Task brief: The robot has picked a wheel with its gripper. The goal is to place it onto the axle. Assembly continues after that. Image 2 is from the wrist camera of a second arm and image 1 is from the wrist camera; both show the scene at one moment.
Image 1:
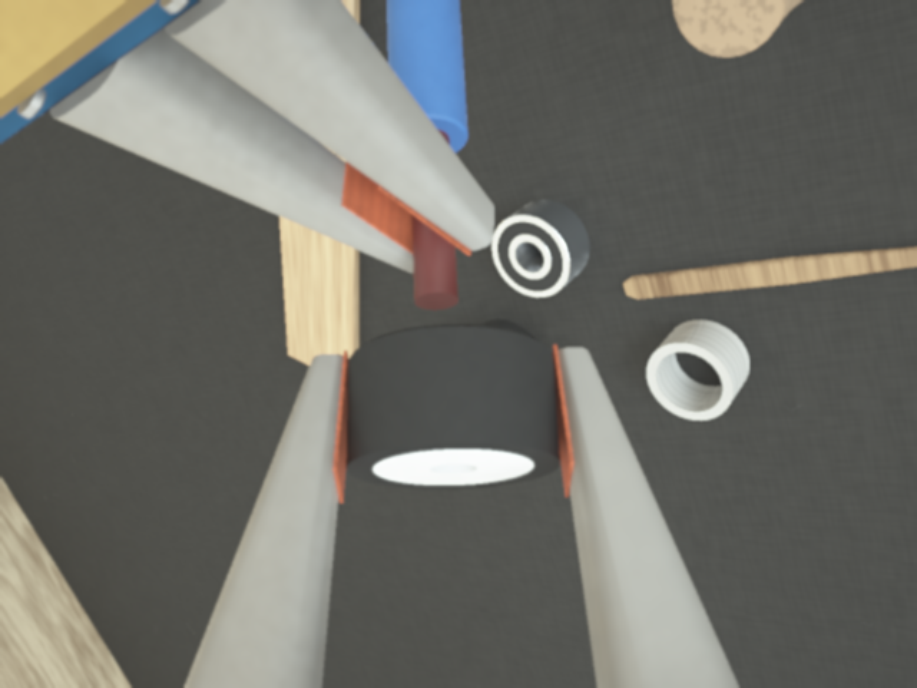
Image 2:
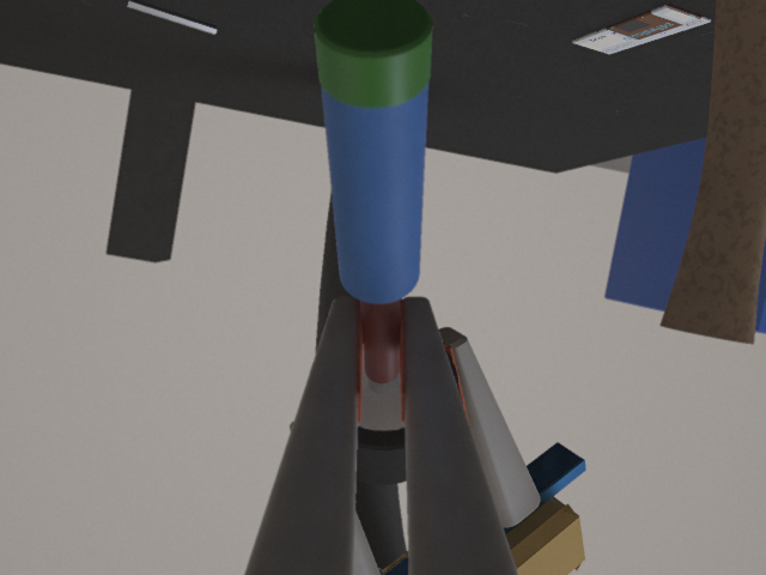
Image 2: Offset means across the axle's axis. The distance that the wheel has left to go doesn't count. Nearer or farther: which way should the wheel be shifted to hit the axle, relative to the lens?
Nearer

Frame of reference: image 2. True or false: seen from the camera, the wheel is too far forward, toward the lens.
False
